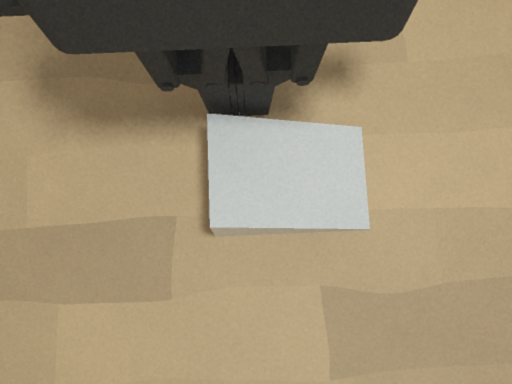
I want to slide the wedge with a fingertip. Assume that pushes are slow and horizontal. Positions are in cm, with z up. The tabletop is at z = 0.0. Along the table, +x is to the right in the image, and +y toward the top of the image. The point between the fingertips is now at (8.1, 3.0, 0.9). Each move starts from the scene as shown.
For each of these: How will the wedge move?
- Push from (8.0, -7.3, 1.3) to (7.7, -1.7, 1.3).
It slides, and turns clockwise by about 15° (seen from above).
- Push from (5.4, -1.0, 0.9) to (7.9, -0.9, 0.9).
It slides along with almost no turn.
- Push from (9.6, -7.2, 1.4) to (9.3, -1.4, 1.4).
It slides along with almost no turn.
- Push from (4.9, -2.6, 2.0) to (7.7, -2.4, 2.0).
It slides, and turns counterclockwise by about 10° (seen from above).
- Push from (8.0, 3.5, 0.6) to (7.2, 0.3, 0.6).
It slides, and turns counterclockwise by about 20° (seen from above).
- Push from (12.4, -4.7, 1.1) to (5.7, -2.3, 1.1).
It slides, and turns clockwise by about 15° (seen from above).
